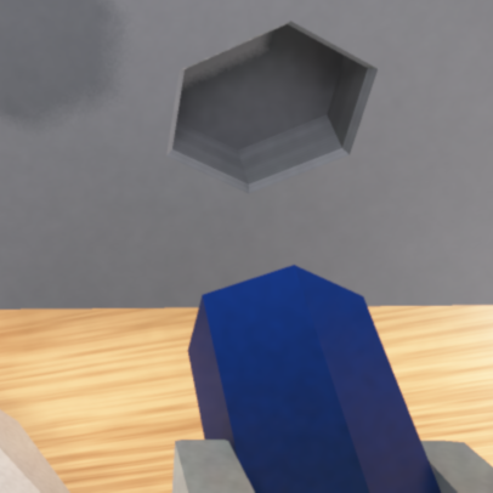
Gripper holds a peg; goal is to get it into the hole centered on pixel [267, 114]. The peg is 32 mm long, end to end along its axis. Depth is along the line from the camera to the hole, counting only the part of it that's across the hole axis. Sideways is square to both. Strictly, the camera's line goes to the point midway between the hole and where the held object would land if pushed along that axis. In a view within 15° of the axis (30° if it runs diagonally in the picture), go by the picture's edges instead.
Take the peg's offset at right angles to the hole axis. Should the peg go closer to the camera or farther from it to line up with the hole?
Closer
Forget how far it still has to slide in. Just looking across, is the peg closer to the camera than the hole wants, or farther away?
farther away
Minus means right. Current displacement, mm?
7 mm
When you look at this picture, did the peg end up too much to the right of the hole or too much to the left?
left
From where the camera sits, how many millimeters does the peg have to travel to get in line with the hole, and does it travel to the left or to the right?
7 mm, to the right
